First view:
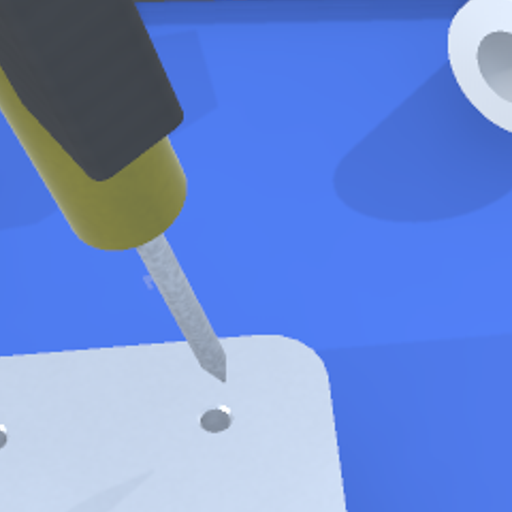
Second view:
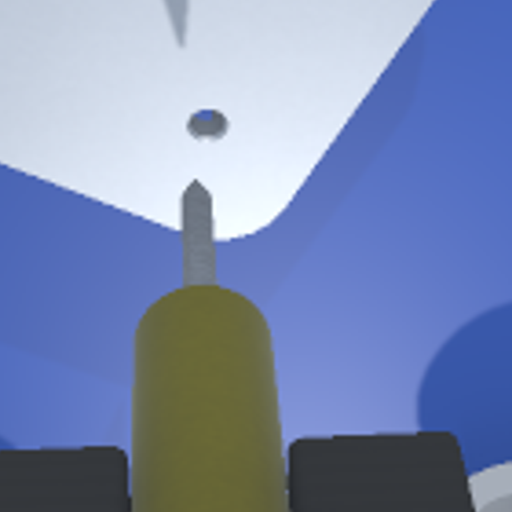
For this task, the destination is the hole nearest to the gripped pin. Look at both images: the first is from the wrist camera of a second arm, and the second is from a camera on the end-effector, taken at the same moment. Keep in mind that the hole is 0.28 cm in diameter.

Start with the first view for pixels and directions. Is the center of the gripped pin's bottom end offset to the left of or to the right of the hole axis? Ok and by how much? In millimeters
1.2 mm right
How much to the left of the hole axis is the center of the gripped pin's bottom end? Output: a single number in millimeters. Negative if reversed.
-1.2
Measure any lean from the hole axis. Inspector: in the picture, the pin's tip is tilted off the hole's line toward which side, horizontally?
Right
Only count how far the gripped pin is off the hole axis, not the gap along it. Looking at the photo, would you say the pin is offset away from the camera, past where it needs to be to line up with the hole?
No
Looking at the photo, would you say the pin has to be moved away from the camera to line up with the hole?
Yes
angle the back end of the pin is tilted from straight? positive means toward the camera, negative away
+8°
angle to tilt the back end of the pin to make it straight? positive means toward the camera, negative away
-8°
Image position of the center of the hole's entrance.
(215,418)
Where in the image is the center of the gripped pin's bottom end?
(224,380)
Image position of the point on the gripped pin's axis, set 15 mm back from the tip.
(174,287)
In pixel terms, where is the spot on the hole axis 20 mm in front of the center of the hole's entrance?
(199,267)
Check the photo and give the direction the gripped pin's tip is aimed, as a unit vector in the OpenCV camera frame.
[0.23, 0.40, 0.89]
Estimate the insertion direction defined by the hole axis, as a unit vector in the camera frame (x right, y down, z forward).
[0.02, 0.55, 0.84]
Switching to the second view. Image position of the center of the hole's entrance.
(207,125)
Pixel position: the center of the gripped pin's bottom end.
(195,180)
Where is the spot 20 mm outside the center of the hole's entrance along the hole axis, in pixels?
(216,292)
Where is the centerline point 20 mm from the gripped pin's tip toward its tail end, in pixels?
(200,298)
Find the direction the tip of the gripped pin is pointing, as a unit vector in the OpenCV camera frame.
[-0.01, -0.40, 0.91]
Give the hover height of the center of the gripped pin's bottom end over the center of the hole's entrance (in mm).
6.1
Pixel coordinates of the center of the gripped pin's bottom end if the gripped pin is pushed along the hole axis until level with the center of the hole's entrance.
(193,132)
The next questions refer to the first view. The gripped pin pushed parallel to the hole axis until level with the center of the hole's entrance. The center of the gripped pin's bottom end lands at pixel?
(228,423)
